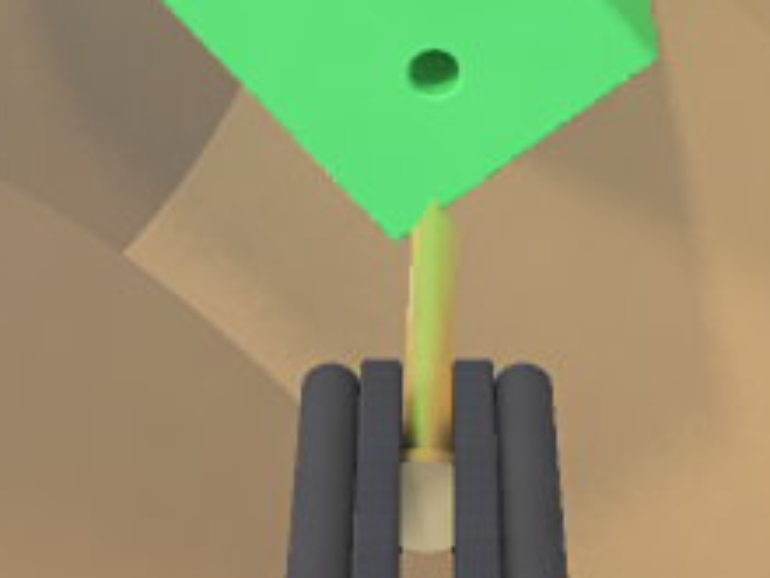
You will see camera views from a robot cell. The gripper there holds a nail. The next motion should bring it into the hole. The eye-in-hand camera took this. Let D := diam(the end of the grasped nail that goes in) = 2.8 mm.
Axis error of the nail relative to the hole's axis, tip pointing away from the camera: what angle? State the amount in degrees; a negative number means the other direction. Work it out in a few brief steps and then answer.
Tip at [435, 202]
30 mm back along its center line: [426, 485]
If it were straight, that would be at [430, 485]
The difference has a component of 0.1 px farther from the camera
At about 14.74 px/mm, that's 0.1 / 14.74 = 0.0 mm
Its rear end leans asin(0.0 / 30) = 0° that way
Answer: 0

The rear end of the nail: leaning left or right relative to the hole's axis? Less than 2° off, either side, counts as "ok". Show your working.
Tip at [435, 202]
30 mm back along its center line: [426, 485]
If it were straight, that would be at [430, 485]
The difference has a component of 4.0 px left
At about 18.51 px/mm, that's 4.0 / 18.51 = 0.2 mm
Its rear end leans asin(0.2 / 30) = 0° that way
Answer: ok

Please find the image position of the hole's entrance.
[434, 74]

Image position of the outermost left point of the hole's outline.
[409, 74]

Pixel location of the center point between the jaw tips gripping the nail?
[427, 424]

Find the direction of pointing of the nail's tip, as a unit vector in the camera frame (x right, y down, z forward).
[0.02, -0.60, 0.80]

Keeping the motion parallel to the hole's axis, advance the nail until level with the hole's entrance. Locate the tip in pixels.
[437, 77]

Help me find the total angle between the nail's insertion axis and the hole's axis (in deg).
0°

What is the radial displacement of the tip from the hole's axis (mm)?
0.3 mm
